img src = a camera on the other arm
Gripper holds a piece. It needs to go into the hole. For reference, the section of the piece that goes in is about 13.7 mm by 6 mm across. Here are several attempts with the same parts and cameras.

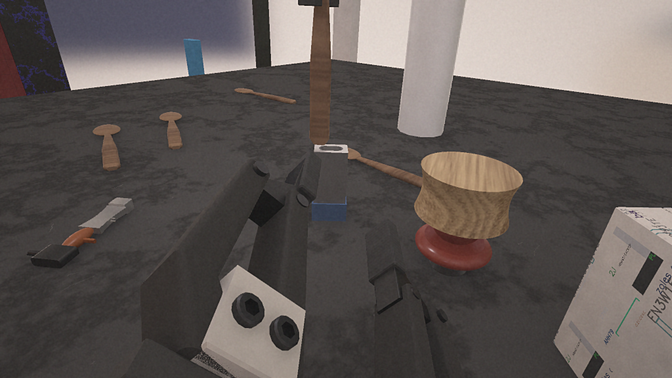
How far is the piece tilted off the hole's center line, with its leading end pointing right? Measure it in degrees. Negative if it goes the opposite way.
0

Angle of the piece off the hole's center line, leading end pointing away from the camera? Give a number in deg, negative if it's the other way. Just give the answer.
-1

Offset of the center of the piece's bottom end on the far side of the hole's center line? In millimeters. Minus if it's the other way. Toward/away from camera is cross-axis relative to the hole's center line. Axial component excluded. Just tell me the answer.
0.2
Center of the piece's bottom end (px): [319, 144]
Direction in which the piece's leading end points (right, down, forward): [-0.04, 0.90, 0.43]

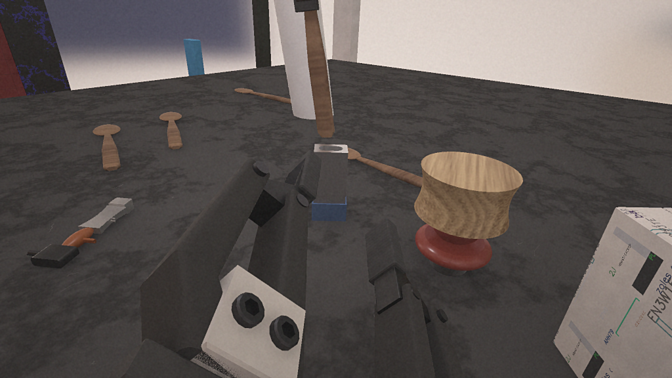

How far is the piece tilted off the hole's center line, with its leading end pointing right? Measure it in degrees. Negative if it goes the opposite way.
9

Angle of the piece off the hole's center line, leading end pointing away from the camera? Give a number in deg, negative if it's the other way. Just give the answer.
-7

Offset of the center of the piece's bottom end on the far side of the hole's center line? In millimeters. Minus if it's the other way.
18.4
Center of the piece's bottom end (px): [326, 137]
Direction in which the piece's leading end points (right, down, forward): [0.12, 0.93, 0.34]

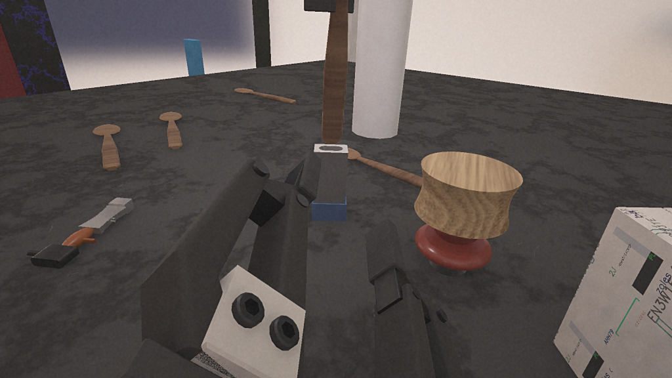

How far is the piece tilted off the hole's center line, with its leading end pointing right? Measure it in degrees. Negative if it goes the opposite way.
-1

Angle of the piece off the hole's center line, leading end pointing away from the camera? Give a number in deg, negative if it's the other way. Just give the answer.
21

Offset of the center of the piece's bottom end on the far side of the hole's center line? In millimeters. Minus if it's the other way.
-1.8
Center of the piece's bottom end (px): [331, 142]
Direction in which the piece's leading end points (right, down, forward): [-0.06, 0.68, 0.73]

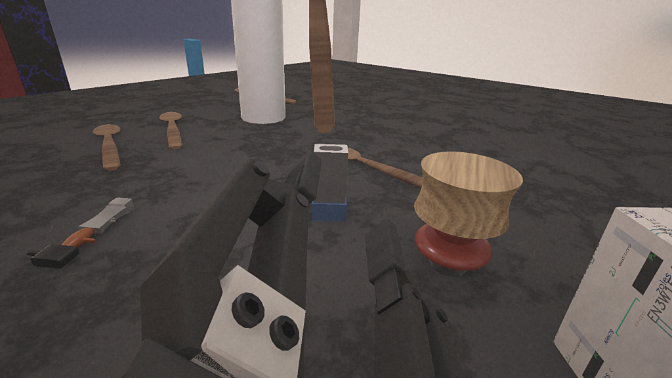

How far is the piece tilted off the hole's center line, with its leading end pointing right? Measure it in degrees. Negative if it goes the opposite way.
5

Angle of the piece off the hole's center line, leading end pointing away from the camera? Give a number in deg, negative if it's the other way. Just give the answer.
-4

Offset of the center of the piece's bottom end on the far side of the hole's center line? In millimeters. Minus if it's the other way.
-1.5
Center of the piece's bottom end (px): [325, 132]
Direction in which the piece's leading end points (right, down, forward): [0.04, 0.92, 0.38]

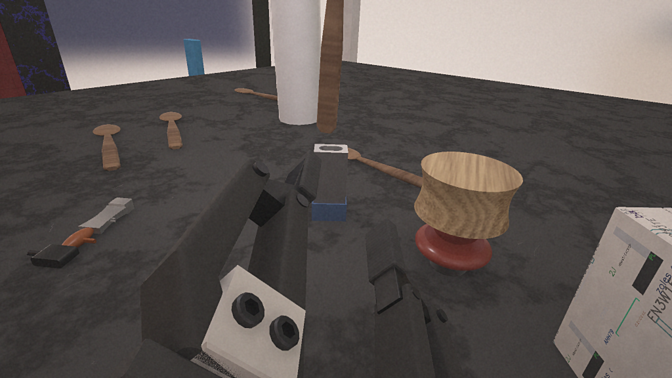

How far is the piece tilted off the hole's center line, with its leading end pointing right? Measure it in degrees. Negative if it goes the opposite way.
-2

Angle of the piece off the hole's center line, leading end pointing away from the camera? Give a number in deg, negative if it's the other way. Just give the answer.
0

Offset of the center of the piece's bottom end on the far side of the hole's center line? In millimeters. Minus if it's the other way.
-3.6
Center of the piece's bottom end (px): [325, 132]
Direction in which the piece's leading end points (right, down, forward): [-0.08, 0.89, 0.44]

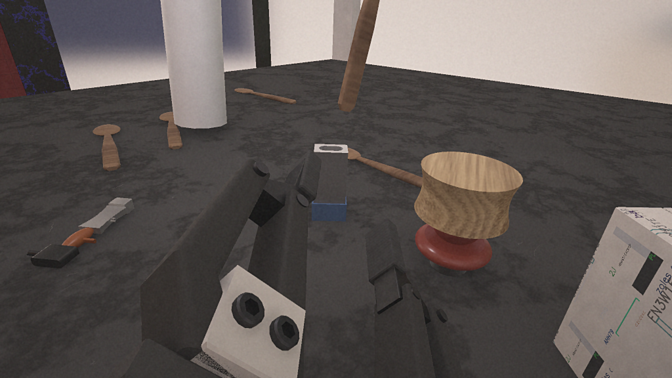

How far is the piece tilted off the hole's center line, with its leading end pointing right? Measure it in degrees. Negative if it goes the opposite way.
-11

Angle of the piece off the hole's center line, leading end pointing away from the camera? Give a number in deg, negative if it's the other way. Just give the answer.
-10

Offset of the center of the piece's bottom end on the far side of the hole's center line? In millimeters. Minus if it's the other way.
-1.0
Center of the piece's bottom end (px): [344, 110]
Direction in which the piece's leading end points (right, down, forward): [-0.23, 0.93, 0.28]
